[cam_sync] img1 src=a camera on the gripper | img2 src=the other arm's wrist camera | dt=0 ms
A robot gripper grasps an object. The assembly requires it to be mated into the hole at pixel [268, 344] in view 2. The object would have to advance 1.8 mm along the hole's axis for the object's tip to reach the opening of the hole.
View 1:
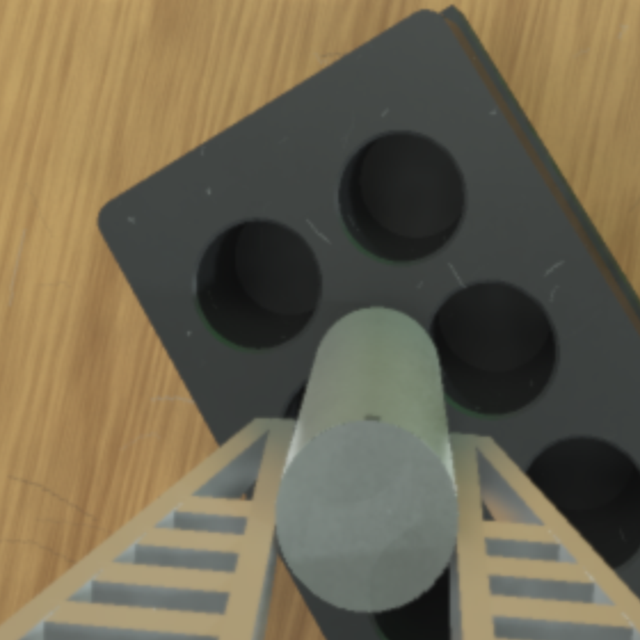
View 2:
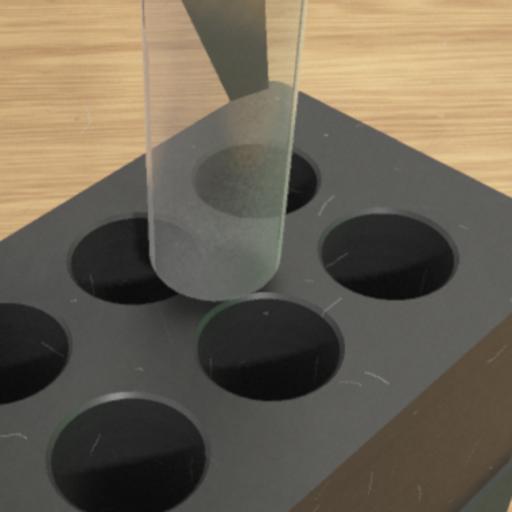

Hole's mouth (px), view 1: (490, 349)
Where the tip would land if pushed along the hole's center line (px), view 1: (378, 367)
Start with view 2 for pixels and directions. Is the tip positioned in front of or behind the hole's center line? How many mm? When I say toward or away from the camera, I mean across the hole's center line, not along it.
Behind, 14 mm
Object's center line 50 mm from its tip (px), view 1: (368, 487)
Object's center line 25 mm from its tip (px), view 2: (220, 100)
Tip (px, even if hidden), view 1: (376, 370)
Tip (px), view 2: (215, 257)
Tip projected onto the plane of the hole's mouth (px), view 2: (215, 267)
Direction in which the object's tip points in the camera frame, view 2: [0.00, 0.58, 0.81]
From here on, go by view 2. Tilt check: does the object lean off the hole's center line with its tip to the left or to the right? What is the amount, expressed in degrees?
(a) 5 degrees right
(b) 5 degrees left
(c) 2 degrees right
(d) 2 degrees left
d
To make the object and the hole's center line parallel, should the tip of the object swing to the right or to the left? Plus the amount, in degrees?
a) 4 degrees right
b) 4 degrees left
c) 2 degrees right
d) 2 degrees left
c
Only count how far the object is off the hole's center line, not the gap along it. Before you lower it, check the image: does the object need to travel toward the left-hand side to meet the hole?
No
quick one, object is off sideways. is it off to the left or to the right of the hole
to the left
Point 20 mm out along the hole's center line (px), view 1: (487, 384)
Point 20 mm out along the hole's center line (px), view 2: (275, 216)
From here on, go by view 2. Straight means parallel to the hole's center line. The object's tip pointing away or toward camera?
away
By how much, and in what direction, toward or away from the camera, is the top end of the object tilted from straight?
5° toward the camera
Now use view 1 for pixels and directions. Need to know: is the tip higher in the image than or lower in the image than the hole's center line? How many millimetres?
Lower, 3 mm
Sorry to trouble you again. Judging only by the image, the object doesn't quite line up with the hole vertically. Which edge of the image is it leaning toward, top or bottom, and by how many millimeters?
Bottom, 3 mm
